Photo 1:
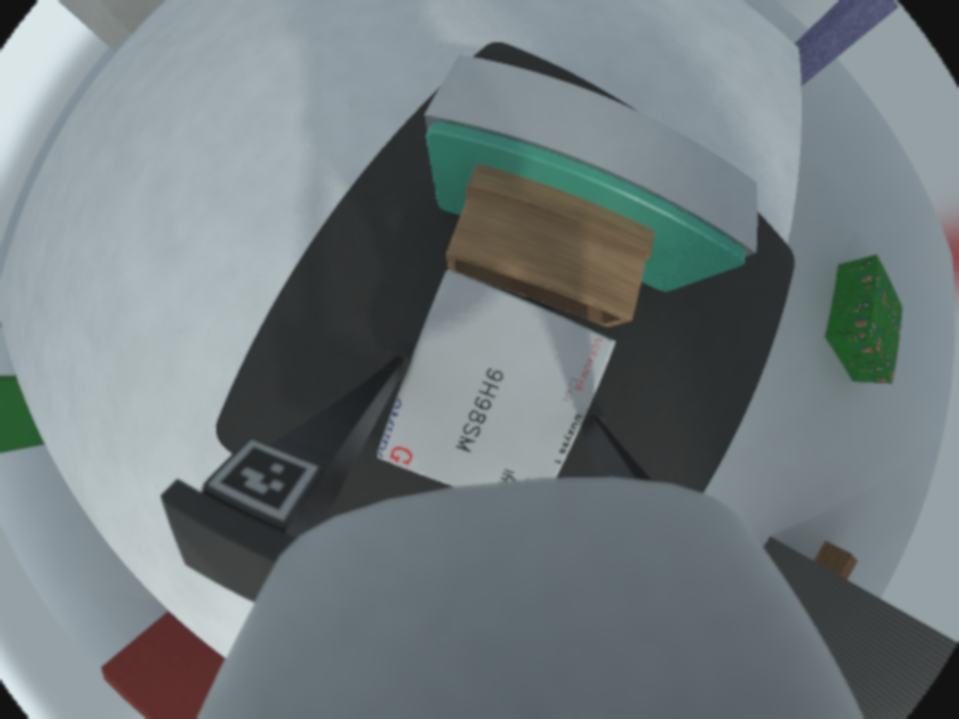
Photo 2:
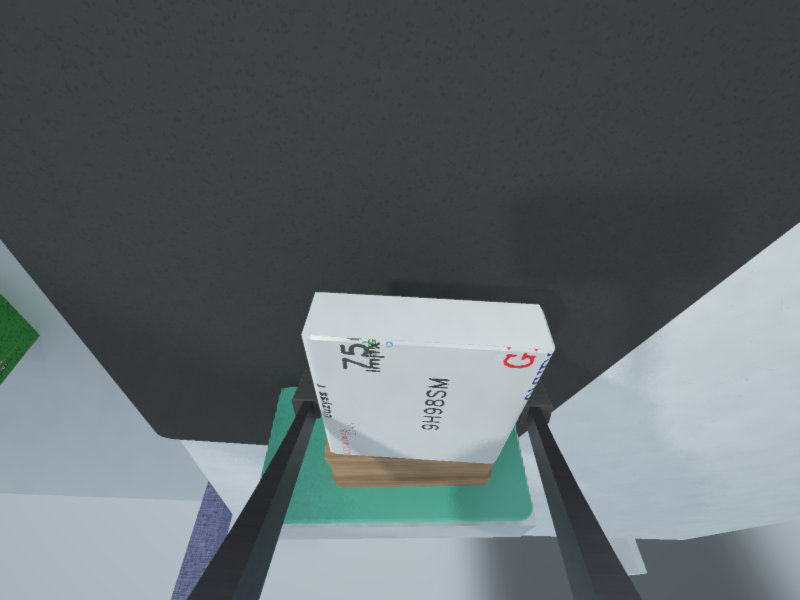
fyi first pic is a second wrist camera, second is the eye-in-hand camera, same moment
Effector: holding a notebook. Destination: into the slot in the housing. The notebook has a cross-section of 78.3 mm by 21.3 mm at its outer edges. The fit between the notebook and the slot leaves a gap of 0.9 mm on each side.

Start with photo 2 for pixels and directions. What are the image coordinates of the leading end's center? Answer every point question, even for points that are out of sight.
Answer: (413, 437)
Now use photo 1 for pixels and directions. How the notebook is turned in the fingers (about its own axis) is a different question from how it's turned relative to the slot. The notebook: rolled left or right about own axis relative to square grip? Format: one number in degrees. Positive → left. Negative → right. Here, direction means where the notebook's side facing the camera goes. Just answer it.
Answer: 0
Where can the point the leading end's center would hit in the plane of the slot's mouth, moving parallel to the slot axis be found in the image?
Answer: (536, 287)
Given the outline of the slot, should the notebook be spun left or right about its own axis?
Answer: Left
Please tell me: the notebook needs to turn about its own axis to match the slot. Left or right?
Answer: Left
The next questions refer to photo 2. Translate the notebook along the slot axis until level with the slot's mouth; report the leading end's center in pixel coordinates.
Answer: (414, 443)
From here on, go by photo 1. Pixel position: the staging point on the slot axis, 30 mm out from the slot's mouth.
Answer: (517, 354)
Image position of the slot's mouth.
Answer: (536, 292)
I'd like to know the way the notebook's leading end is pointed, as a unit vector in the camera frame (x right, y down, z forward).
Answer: [0.37, -0.92, -0.09]
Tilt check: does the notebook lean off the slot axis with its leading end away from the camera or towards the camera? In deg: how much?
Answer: 5° towards
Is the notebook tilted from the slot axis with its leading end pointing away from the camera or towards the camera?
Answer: Towards
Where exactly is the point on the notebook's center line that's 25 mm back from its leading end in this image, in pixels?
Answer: (509, 359)
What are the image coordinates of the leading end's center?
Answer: (530, 306)
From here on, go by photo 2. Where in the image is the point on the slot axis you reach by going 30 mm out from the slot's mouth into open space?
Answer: (409, 403)
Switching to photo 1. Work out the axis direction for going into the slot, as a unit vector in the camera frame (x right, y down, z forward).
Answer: [0.31, -0.95, 0.00]
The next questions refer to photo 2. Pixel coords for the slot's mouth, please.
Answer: (410, 427)
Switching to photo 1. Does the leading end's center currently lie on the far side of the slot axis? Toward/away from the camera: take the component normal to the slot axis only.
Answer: No
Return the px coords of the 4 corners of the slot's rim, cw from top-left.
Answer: (454, 258), (623, 318), (604, 324), (455, 272)
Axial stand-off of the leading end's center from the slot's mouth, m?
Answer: 0.0089 m
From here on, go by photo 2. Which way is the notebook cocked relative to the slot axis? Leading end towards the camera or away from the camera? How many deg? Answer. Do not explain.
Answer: 5° towards
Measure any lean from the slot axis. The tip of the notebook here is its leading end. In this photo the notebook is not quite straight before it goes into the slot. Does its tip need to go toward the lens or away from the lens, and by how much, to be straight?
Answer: Away from the lens, 5°
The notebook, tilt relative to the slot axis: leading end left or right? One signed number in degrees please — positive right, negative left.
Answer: -4
